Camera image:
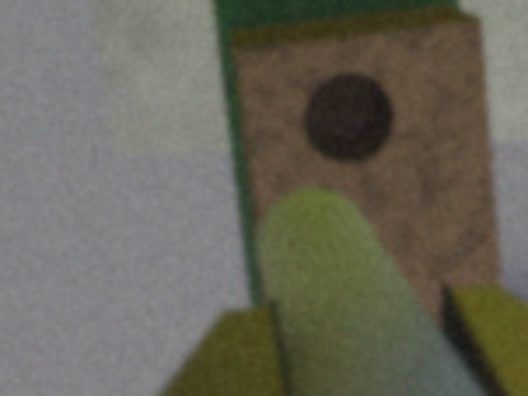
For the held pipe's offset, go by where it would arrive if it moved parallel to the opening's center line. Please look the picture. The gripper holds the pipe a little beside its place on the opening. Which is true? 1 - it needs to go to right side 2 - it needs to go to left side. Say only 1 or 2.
1
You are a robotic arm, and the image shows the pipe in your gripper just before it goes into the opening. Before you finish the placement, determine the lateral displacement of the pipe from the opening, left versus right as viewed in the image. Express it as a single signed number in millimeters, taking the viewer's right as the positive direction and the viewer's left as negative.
-10.0 mm
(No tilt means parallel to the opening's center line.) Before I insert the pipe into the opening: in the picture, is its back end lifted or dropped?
Lifted
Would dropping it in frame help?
No
